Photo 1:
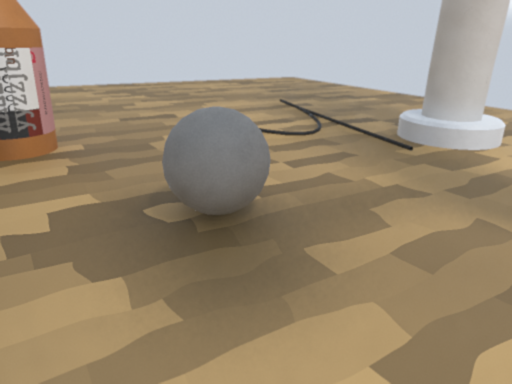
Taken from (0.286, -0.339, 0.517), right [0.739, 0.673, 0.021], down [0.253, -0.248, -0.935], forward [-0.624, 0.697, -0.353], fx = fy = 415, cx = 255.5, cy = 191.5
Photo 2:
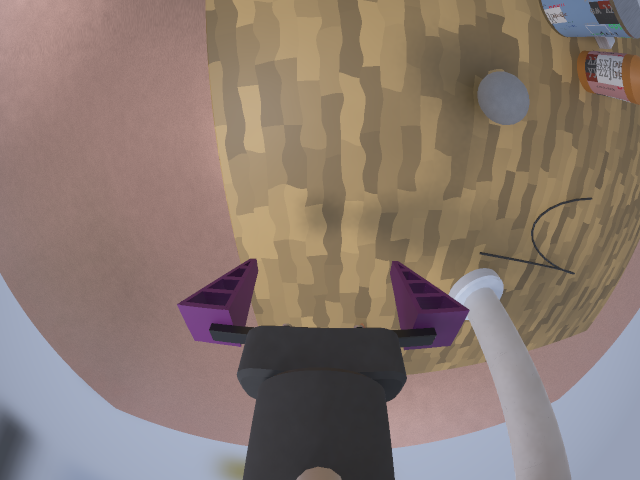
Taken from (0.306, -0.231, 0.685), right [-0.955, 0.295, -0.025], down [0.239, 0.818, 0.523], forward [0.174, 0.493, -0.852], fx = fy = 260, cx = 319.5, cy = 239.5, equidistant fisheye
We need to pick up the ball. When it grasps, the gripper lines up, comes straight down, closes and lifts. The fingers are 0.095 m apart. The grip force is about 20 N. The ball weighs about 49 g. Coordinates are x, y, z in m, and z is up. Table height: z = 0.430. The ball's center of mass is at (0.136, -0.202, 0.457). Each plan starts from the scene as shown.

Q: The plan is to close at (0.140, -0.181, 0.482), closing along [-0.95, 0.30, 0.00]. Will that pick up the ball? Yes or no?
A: No

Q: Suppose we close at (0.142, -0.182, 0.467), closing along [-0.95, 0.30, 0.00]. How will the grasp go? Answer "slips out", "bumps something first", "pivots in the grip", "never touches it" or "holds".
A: slips out

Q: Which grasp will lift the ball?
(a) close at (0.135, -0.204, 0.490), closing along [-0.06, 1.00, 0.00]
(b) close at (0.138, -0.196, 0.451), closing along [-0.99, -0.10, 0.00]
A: (b)

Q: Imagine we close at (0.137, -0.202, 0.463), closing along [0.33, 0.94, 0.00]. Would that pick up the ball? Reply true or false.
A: true

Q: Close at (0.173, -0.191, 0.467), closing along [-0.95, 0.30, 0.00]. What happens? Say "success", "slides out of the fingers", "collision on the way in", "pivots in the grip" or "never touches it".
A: collision on the way in

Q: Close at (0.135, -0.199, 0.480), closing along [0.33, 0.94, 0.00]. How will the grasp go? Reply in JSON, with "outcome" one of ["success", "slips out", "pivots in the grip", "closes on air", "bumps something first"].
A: {"outcome": "slips out"}

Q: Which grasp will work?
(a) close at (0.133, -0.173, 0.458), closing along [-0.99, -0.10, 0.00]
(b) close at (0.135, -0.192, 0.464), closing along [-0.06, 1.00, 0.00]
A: (b)
